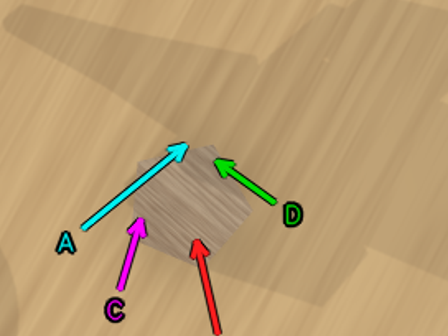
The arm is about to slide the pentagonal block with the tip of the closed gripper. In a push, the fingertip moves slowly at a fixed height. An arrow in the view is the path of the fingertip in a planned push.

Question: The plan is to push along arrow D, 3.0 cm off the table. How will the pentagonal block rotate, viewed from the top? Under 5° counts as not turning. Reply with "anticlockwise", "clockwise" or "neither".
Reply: anticlockwise
